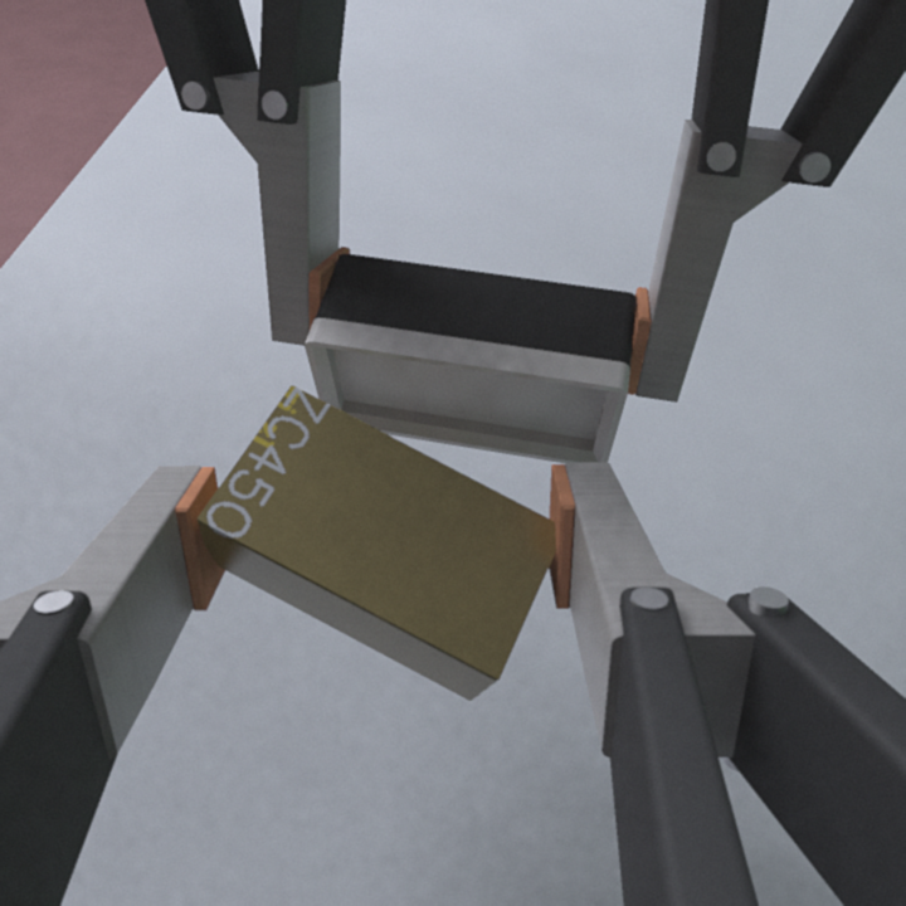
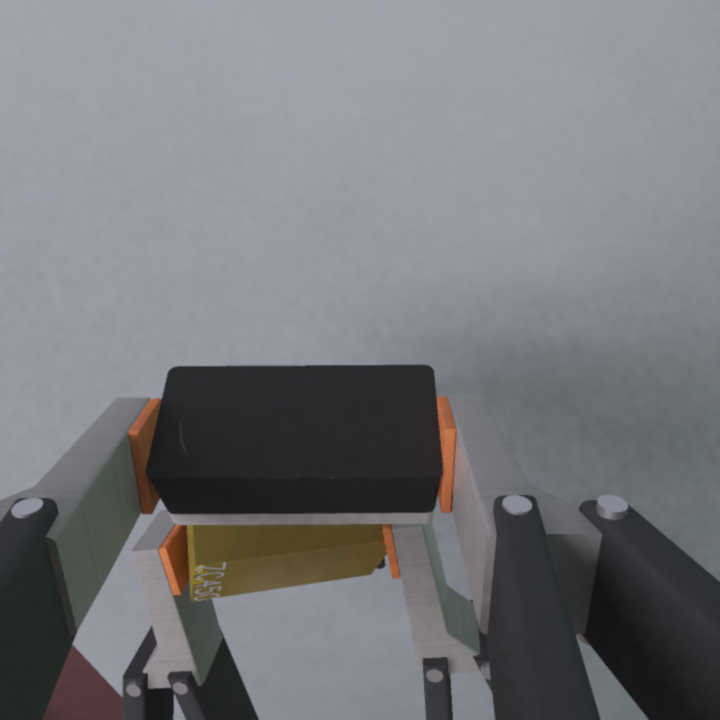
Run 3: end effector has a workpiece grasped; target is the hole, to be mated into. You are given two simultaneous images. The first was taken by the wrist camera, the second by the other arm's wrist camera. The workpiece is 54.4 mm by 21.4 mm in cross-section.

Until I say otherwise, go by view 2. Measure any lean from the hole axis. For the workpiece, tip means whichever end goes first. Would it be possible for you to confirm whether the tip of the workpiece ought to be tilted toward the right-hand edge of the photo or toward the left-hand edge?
It ought to be tilted toward the left-hand edge.
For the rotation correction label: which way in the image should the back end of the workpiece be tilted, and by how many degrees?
Right, 13°
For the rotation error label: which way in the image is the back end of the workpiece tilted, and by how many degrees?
Left, 13°
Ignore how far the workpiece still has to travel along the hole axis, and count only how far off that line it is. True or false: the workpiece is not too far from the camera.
True
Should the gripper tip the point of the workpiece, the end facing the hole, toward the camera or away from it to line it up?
Away from it
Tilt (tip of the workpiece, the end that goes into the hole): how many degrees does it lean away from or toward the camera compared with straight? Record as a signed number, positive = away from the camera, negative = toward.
-4°
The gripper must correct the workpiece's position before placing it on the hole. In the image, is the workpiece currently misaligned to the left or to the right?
To the left
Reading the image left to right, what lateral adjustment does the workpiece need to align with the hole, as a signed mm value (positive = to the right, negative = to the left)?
+5 mm
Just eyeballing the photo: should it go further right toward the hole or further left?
It should go further right.
